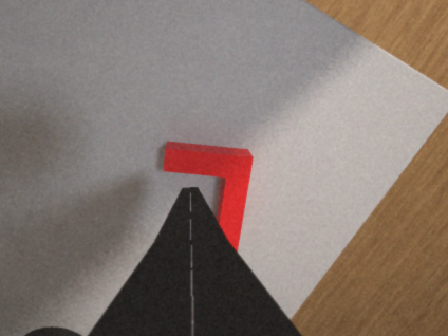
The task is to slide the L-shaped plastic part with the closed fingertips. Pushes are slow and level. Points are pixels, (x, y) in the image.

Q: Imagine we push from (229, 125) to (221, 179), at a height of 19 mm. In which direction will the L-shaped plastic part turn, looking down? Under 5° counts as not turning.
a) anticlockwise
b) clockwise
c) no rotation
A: c
